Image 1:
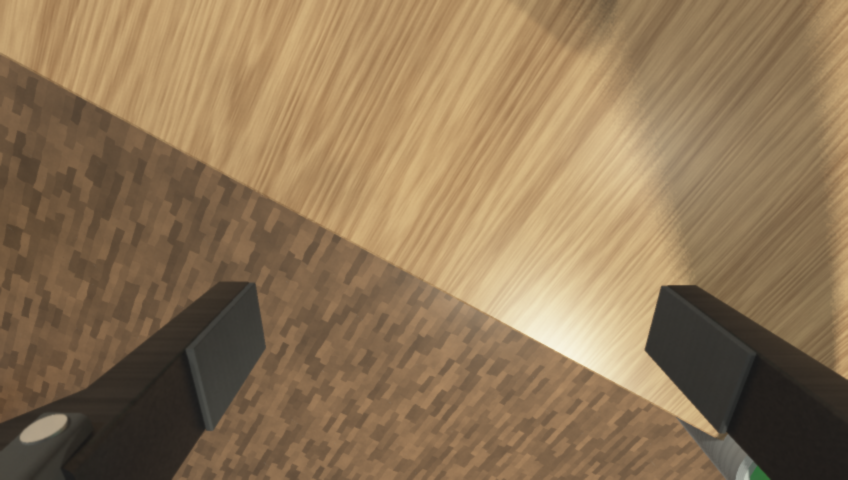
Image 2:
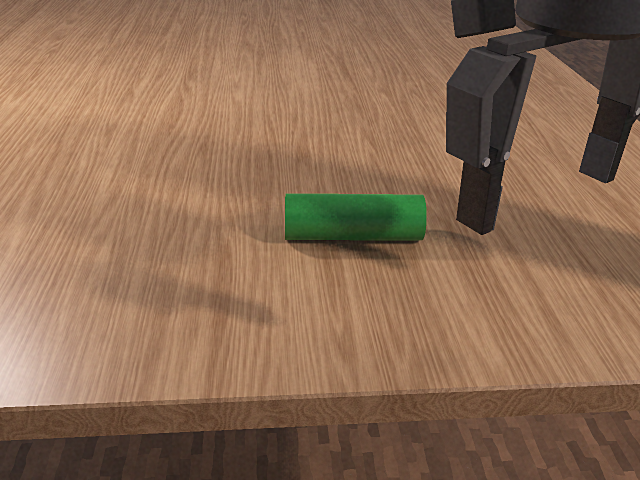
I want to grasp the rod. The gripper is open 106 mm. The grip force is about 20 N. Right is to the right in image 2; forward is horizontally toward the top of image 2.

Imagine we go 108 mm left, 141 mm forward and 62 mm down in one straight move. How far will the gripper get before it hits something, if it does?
All the way
